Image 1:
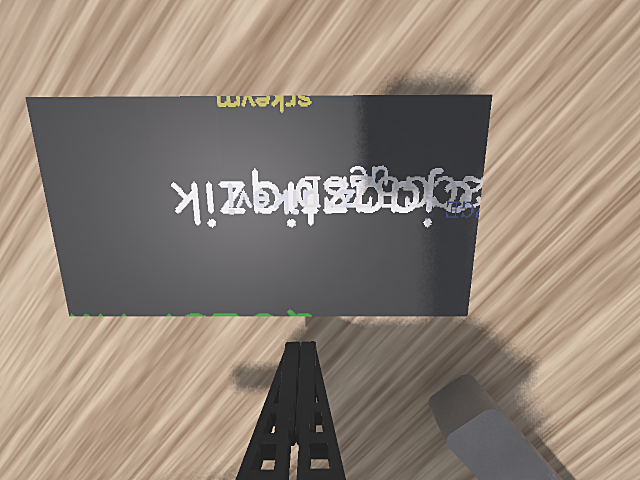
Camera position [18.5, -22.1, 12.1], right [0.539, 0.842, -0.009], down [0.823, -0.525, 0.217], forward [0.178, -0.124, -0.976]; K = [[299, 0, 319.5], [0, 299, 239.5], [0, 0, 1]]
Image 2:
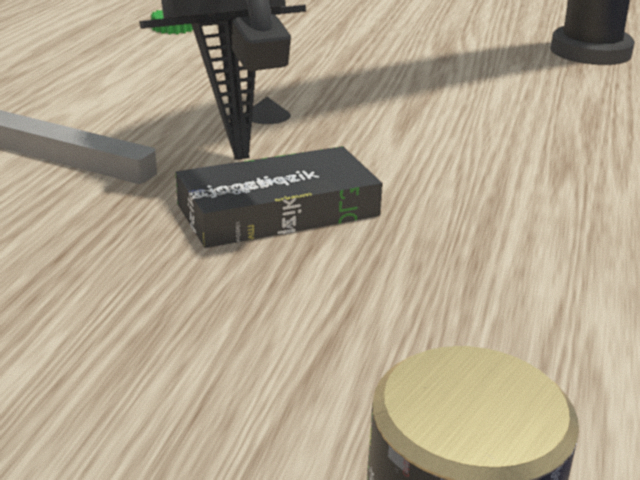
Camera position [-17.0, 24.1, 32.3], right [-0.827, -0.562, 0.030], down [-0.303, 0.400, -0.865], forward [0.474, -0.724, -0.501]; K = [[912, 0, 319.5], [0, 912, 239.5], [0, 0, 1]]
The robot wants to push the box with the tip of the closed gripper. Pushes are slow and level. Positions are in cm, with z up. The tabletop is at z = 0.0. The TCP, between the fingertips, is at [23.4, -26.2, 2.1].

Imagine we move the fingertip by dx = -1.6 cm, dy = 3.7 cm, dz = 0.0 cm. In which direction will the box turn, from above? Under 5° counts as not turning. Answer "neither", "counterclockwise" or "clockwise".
counterclockwise

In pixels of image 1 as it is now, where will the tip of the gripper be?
[366, 261]

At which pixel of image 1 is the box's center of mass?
[270, 209]
